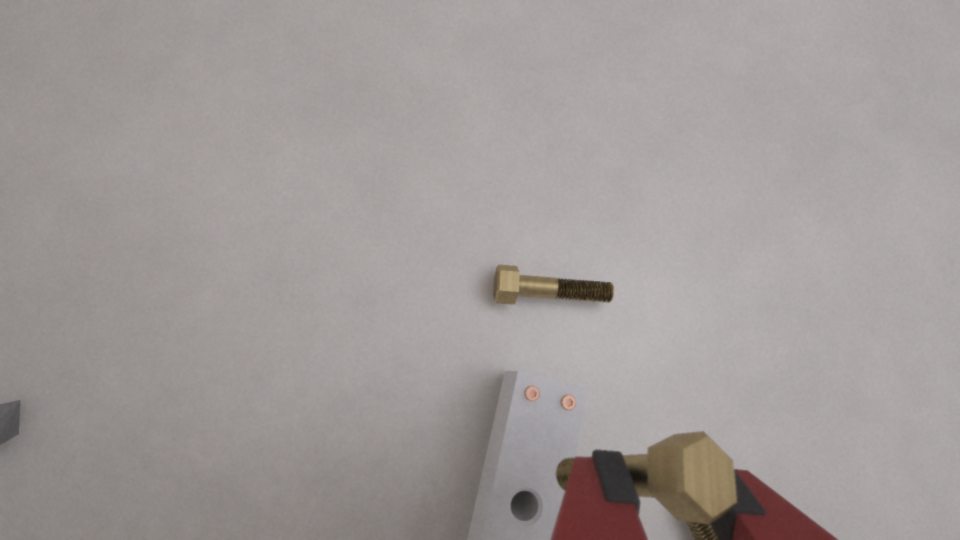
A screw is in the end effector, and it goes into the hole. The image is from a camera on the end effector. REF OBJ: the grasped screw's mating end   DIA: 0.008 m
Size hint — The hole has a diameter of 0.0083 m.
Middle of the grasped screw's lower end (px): [568, 475]
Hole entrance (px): [525, 506]
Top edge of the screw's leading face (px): [566, 458]
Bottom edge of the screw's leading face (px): [571, 492]
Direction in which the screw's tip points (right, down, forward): [-0.38, 0.36, 0.85]
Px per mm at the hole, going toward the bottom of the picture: 3.7
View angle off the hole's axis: 18°
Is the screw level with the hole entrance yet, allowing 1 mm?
No
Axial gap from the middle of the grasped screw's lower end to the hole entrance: 24 mm
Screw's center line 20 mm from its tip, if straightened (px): [596, 497]
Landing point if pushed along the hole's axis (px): [546, 457]
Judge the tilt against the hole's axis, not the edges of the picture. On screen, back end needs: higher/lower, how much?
Lower, 11°
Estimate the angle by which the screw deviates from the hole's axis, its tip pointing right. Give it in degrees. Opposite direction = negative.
-17
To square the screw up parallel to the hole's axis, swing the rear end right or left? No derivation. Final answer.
Left
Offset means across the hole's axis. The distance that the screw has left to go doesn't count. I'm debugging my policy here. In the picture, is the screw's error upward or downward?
Upward
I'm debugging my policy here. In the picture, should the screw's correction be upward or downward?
Downward
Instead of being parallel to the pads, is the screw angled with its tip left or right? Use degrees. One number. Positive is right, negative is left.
-25
